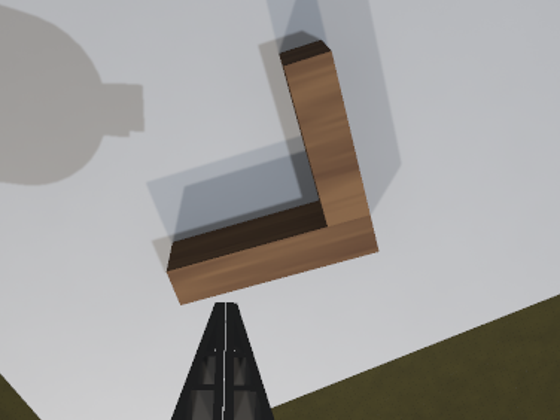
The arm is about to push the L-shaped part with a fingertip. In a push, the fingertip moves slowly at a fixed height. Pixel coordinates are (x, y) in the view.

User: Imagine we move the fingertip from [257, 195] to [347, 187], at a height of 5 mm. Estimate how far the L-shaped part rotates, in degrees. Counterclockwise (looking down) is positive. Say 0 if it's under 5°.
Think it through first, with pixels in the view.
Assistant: In the view, it goes mostly right.
The center of mass is at [292, 200]. Projected to the push's height, it's at [290, 192].
The push's line passes through the center of mass.
Pushing right, through the center of mass, slides it with almost no turn.
Answer: 0
